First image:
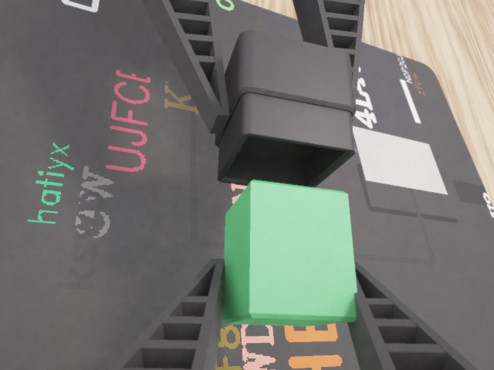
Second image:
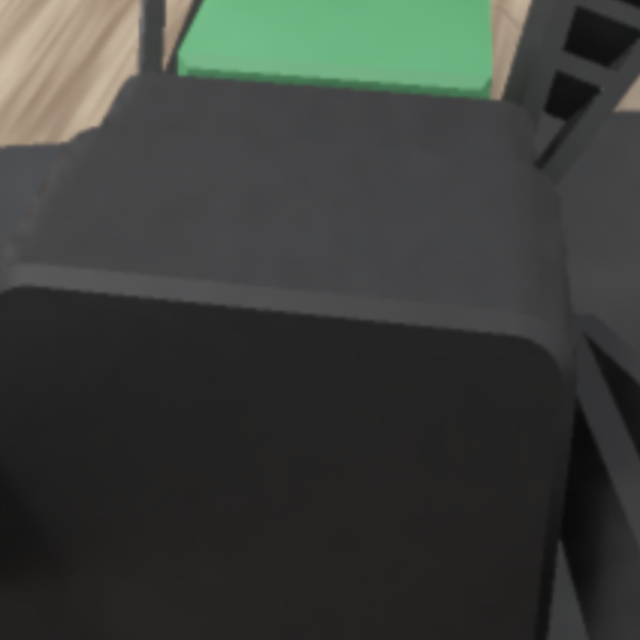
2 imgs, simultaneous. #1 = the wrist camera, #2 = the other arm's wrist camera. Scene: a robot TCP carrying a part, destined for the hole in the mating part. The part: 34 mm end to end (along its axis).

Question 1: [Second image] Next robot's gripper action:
It's lined up and straight, so push it straight in.
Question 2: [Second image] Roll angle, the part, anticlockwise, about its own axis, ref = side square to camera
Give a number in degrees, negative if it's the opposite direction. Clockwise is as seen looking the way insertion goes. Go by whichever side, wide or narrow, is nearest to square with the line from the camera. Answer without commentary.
-8
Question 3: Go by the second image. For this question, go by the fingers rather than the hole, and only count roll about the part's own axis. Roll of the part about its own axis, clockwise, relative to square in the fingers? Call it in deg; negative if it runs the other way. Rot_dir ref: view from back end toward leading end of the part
19
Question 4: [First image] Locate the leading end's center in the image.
(282, 201)
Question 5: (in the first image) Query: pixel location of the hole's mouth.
(281, 167)
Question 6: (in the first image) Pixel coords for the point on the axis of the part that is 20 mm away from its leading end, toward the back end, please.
(283, 269)
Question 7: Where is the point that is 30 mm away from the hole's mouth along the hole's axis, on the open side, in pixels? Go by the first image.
(283, 264)
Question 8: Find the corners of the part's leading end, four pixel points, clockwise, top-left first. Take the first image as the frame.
(253, 179), (342, 191), (304, 218), (229, 210)
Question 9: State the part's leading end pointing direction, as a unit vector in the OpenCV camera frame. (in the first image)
[0.01, -0.92, 0.39]
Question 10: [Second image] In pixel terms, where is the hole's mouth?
(314, 269)
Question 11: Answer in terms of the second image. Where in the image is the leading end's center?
(325, 208)
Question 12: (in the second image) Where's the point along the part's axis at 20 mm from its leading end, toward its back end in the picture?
(343, 119)
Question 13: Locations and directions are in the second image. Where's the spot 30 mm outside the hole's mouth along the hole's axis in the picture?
(344, 122)
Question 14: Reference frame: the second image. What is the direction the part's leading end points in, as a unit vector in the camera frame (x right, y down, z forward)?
[-0.18, 0.35, -0.92]
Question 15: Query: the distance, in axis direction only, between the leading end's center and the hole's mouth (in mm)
11.2
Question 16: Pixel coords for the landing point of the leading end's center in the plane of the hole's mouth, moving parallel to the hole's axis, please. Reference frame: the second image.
(313, 270)
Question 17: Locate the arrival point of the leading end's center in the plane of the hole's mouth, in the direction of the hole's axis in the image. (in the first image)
(281, 167)
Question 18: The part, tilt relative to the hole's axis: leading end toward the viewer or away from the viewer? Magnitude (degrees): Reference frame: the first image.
0°
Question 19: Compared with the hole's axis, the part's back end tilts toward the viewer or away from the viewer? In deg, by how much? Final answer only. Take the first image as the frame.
0°
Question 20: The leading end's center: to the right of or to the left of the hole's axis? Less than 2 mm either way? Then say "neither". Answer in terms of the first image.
neither
